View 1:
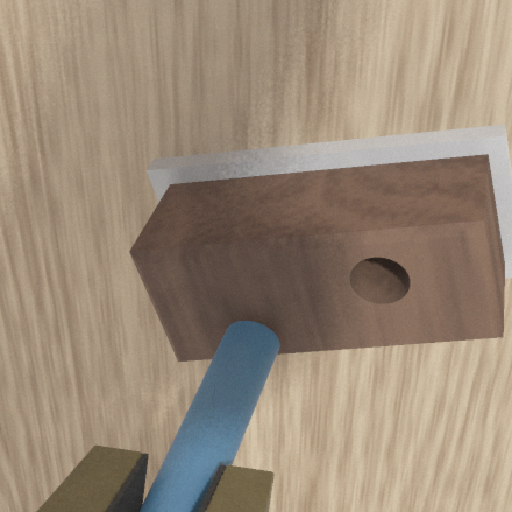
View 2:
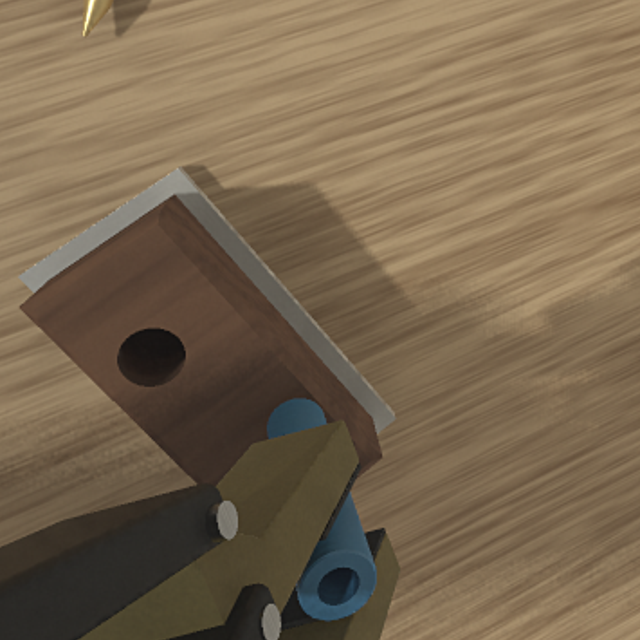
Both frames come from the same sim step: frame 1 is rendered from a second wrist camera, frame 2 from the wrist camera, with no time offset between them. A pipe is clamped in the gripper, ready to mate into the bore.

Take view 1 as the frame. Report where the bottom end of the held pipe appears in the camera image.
(252, 340)

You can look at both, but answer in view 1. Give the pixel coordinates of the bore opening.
(380, 281)

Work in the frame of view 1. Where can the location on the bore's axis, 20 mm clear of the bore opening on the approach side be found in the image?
(365, 351)

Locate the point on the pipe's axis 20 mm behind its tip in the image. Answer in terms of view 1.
(218, 416)

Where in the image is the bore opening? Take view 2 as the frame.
(151, 357)

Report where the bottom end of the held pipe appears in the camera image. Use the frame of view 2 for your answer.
(296, 424)

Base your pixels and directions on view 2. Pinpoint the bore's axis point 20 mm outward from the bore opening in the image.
(137, 390)

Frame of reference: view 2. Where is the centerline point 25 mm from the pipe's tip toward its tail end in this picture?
(310, 476)

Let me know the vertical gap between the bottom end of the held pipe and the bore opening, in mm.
1.7

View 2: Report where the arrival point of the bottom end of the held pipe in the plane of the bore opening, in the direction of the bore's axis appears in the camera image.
(296, 421)

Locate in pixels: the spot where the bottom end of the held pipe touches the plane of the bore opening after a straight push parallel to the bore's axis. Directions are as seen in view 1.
(254, 334)

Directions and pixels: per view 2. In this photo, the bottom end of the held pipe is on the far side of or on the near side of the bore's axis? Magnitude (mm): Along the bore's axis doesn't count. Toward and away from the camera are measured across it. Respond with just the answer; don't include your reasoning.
11.9 mm to the far side

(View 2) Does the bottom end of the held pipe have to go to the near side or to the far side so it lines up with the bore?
Near side

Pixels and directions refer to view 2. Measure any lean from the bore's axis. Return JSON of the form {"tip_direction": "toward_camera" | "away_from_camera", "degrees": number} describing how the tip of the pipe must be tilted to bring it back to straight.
{"tip_direction": "away_from_camera", "degrees": 2}

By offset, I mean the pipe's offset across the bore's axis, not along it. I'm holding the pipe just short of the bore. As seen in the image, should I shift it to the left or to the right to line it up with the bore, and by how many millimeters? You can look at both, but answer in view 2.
To the left, 29.8 mm

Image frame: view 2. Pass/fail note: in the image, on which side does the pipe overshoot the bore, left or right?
Right

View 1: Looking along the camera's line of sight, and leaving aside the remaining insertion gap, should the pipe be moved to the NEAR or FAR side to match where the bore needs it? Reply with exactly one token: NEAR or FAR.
NEAR

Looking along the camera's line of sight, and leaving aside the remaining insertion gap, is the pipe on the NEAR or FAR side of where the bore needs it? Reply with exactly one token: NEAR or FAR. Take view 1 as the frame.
FAR

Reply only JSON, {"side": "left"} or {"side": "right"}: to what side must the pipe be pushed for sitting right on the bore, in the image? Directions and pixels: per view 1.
{"side": "right"}

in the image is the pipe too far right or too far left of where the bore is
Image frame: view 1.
too far left
